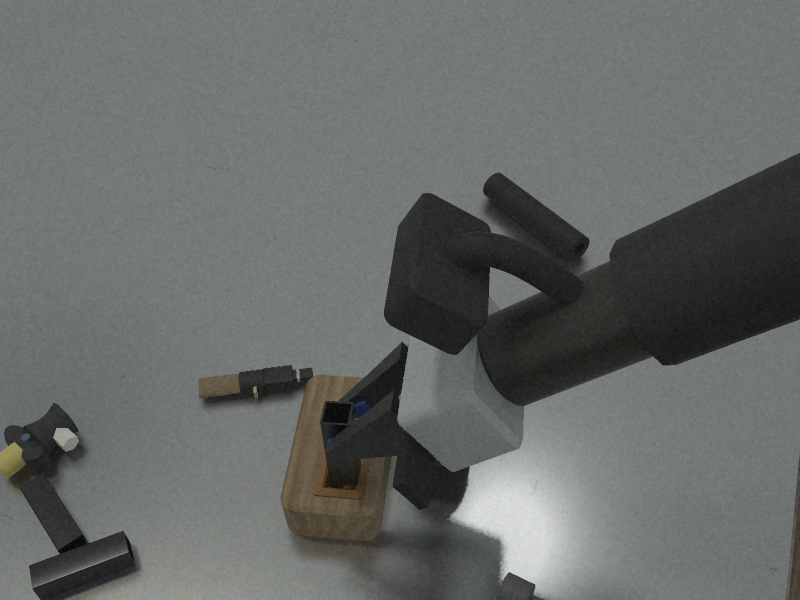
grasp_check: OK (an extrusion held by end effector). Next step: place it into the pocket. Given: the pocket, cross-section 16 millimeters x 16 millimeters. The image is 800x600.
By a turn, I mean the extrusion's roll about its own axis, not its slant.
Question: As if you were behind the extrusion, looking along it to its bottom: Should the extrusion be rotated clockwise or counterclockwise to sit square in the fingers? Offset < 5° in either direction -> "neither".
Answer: neither

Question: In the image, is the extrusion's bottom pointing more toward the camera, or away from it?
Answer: Away
